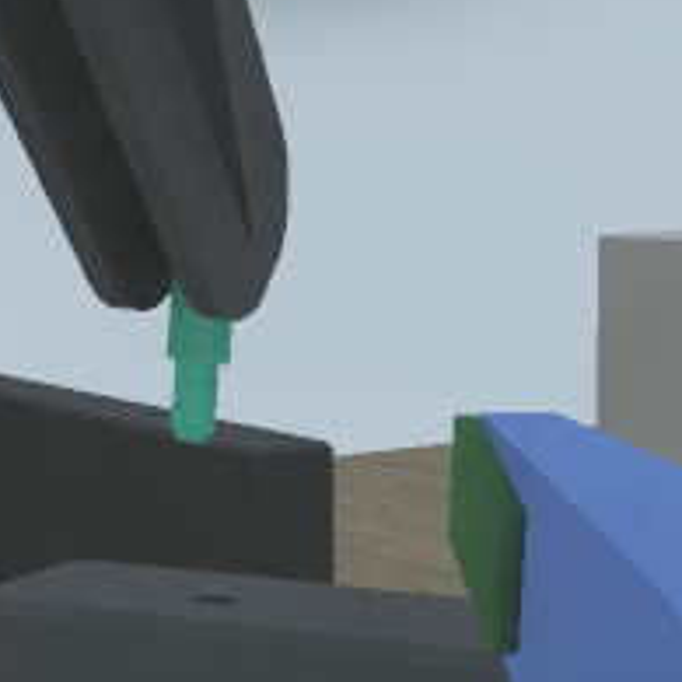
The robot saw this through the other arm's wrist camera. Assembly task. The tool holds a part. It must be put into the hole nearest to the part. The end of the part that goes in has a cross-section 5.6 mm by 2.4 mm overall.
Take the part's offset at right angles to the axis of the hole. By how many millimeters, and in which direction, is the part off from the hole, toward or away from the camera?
4.1 mm toward the camera
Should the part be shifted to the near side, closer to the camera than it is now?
No
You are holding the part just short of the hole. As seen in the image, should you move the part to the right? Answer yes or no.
Yes
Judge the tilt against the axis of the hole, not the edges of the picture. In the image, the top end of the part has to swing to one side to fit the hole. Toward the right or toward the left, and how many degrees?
Toward the left, 5.8°
